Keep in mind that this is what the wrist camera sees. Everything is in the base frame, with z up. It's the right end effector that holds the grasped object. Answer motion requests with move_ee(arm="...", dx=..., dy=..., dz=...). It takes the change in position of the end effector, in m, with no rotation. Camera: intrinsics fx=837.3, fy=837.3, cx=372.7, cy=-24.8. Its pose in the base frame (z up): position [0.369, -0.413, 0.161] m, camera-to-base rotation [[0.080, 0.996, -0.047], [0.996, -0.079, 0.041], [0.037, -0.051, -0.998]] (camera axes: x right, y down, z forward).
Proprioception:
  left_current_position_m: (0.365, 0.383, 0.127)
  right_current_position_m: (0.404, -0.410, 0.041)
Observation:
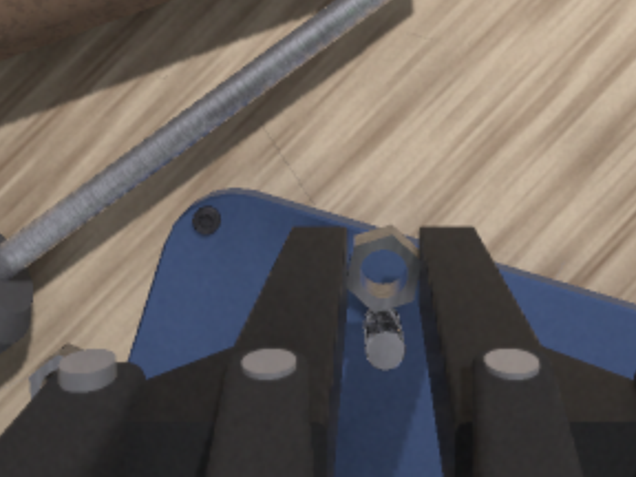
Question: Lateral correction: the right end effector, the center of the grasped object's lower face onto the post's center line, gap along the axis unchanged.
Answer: move_ee(arm="right", dx=0.014, dy=-0.001, dz=0.000)
